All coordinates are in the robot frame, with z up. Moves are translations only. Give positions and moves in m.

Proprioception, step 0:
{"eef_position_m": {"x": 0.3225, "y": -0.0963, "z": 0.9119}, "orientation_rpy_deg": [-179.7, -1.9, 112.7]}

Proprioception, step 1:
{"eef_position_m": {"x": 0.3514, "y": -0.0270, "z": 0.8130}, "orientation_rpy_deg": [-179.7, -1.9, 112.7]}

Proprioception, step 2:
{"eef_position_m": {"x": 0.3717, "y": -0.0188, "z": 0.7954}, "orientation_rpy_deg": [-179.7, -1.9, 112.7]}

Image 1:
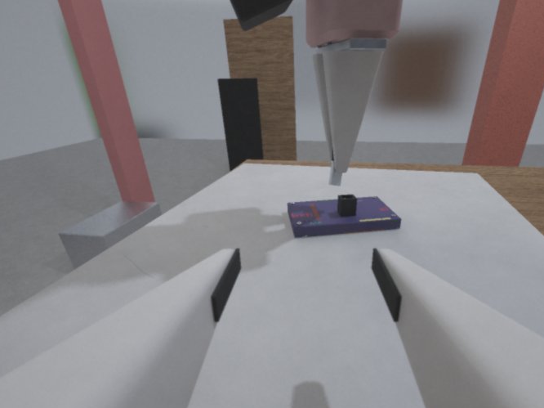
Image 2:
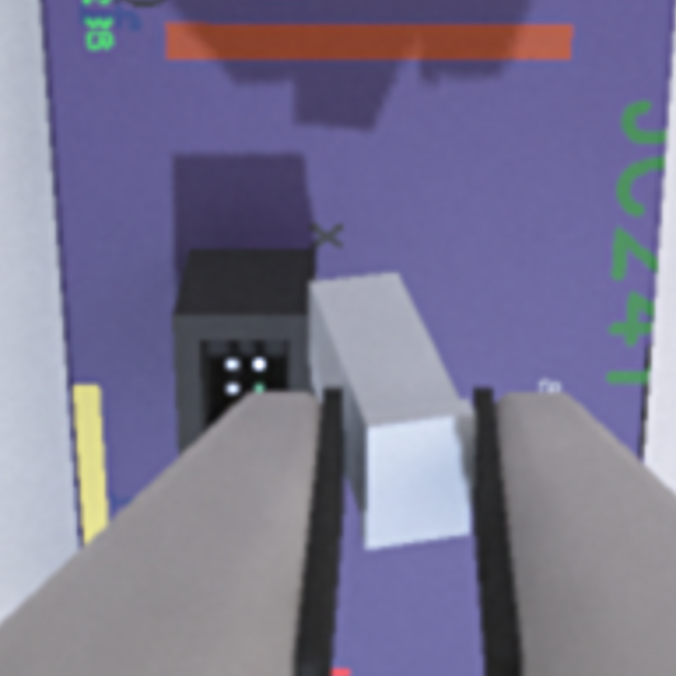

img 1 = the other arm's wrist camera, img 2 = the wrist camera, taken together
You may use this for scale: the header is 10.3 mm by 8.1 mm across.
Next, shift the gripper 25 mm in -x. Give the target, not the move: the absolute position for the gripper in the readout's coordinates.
{"x": 0.3467, "y": -0.0188, "z": 0.7954}
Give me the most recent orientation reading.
[-179.7, -1.9, 112.7]
